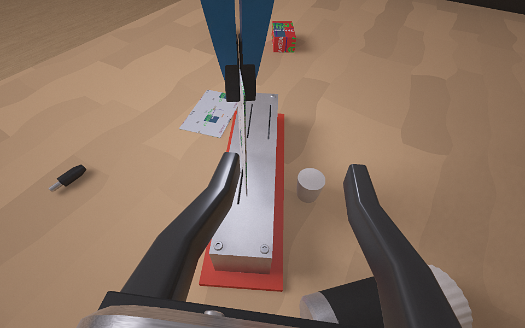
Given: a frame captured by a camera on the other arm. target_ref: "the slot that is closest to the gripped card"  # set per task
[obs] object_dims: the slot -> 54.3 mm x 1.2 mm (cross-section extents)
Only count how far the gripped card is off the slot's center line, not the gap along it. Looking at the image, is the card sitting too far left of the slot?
No

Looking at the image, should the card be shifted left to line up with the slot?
Yes

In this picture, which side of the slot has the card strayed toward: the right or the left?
It has strayed toward the right.

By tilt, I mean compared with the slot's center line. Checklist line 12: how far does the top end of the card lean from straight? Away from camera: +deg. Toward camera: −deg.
4°

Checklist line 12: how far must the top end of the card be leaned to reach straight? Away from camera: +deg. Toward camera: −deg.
-4°

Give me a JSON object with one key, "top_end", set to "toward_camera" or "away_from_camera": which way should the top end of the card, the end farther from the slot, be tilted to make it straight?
{"top_end": "toward_camera"}

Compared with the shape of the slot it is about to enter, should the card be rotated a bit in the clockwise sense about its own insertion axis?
Yes

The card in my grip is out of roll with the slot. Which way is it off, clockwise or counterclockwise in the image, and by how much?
Counterclockwise, by 12°.

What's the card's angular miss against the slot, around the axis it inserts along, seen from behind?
12 degrees counterclockwise
